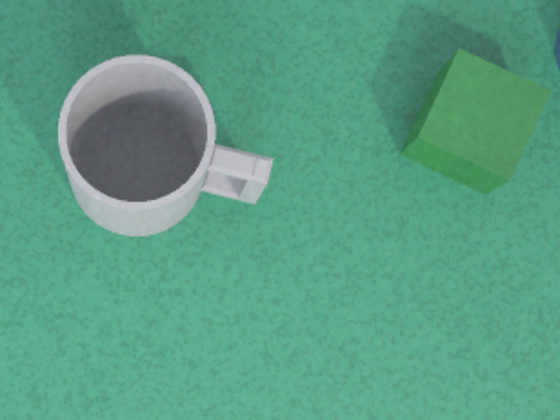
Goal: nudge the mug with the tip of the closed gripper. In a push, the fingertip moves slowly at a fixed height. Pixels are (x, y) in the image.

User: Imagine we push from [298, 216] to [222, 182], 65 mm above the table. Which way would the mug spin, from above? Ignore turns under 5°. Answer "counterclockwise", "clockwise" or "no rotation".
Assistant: no rotation
